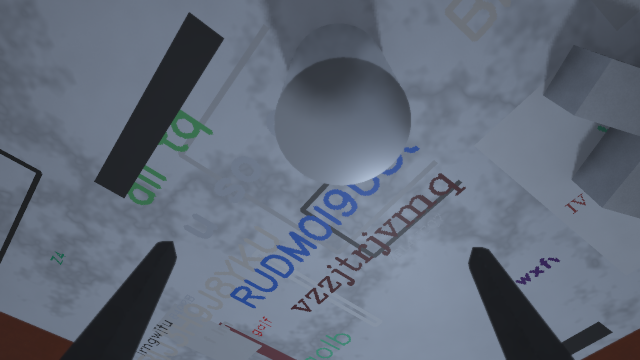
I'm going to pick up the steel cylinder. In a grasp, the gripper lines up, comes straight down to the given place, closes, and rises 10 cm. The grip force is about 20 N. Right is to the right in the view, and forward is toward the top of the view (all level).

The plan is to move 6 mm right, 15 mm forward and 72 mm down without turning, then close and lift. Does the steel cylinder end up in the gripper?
Yes

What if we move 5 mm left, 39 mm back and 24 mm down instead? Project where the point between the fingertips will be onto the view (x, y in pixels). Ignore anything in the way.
(309, 286)

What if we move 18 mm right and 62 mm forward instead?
(402, 40)

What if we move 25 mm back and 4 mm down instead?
(322, 301)

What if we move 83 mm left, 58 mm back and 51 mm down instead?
(157, 270)
